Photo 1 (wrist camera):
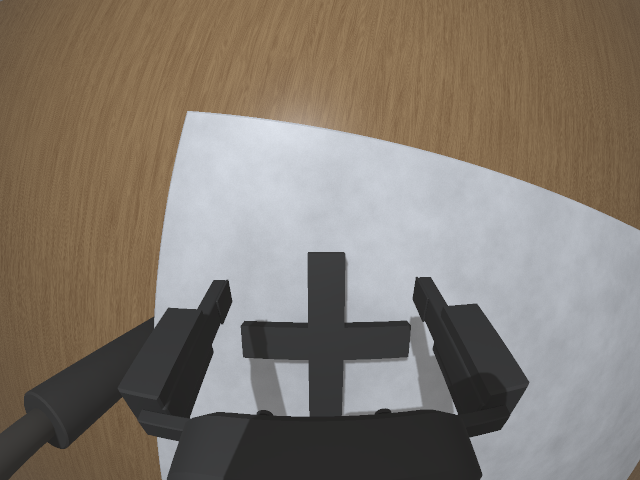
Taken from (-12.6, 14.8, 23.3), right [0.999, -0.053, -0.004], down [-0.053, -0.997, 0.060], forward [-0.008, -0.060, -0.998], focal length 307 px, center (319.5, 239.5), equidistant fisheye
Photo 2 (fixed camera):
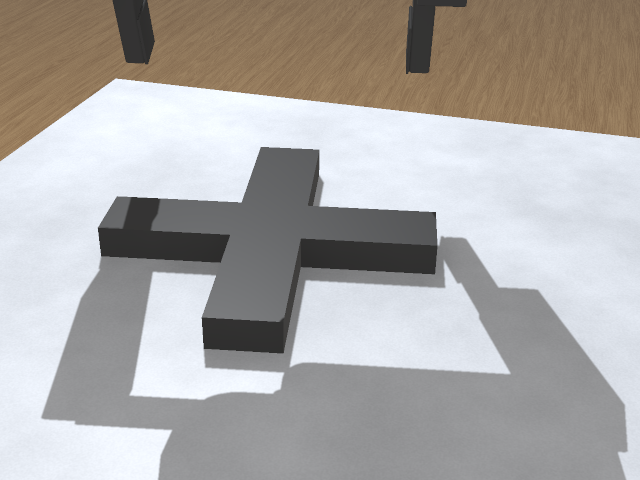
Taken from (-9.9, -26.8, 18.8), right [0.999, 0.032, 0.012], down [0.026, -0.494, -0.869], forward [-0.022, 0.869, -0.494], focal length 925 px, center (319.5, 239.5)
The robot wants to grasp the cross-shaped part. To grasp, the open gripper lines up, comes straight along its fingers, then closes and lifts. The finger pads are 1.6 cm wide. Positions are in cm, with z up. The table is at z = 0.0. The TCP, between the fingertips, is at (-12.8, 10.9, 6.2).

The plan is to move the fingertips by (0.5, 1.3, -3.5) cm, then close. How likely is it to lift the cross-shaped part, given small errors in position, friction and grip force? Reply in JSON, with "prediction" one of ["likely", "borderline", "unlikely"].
{"prediction": "unlikely"}

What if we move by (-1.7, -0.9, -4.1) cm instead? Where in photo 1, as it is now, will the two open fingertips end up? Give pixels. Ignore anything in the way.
(226, 291) and (375, 290)

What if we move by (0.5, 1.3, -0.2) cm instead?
(238, 268) and (421, 265)
